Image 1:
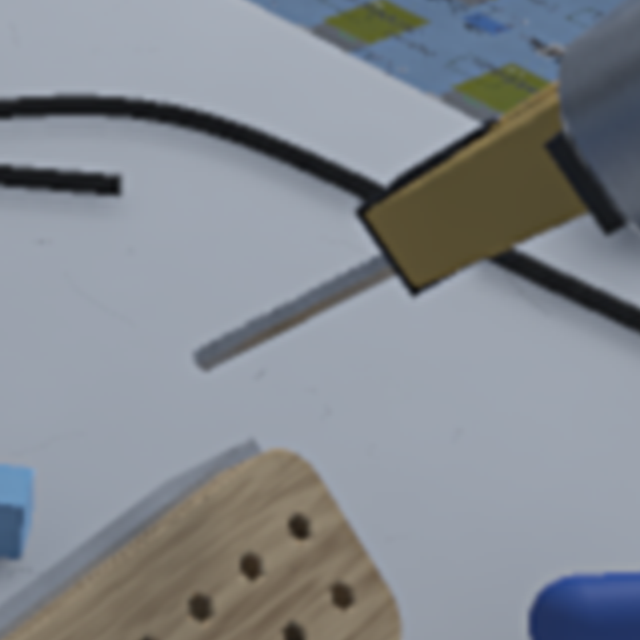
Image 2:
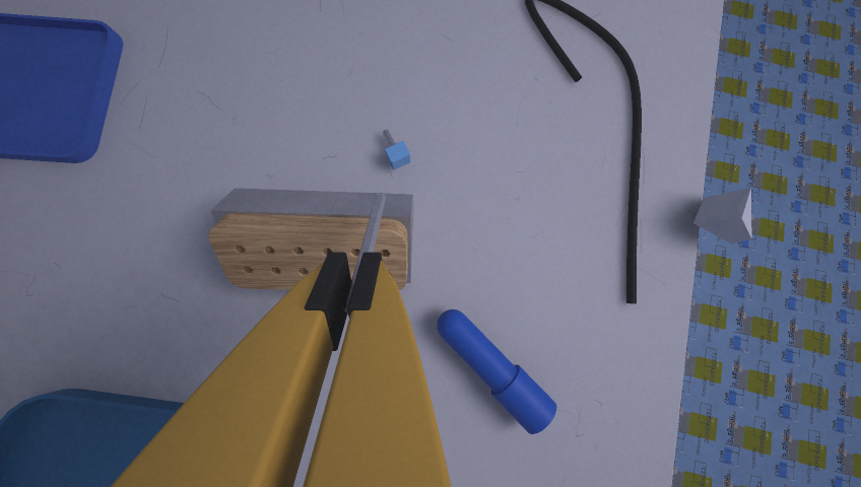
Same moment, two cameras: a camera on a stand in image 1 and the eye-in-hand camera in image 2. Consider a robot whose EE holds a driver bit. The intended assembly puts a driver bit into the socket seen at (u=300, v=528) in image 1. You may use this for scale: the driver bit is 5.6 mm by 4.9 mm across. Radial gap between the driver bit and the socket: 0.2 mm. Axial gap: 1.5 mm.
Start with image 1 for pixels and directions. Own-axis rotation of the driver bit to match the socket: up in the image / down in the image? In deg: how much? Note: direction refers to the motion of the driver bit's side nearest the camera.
Hard to tell from this view: probably between 23° up and 10° down. I'd look again from closer, or from another side.

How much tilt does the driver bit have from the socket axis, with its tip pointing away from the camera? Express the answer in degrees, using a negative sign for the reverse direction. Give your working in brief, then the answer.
Tip at (202, 359)
50 mm back along its center line: (366, 275)
If it were straight, that would be at (364, 273)
The difference has a component of 0.2 px farther from the camera
At about 3.5 px/mm, that's 0.2 / 3.5 = 0.1 mm
Its tail end leans asin(0.1 / 50) = 0° that way
Answer: 0

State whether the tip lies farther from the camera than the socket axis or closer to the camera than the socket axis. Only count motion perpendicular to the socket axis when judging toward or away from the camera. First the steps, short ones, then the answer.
Image 1: tip at (202, 359), socket at (300, 528)
Image 2: tip at (380, 196), socket at (384, 254)
Let g be the gap along the axis, d the offset away from image 1's camera, and s the offset downward in image 1
s ≈ -39.0 mm
In image 1 it looks -4.1 mm out along the axis: 0.71 g + 0.71 d + 0.03 s = -4.1
In image 2 it looks -7.5 mm across the axis (right is positive): 1.0 d + 0.05 s = -7.5
Solving: g = 1.4 mm, d = -5.6 mm
Answer: closer

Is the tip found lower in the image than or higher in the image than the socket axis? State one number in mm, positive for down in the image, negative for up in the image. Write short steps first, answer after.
Tip at (202, 359), socket at (300, 528)
Gap along the axis ≈ 1.5 mm
Pushed straight in, it lands at (197, 362)
Its miss has a component of 194.4 px up in the image
Scale that way ≈ 4.99 px/mm
Offset = 194.4 / 4.99 = 39.0 mm
Answer: -39.0
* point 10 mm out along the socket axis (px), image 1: (333, 513)
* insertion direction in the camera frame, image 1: [-0.57, 0.41, 0.71]
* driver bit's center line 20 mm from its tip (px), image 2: (375, 216)
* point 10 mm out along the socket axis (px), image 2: (382, 264)
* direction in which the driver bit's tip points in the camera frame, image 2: [0.00, -0.59, 0.80]
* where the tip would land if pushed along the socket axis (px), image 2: (381, 195)

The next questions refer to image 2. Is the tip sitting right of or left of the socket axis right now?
left
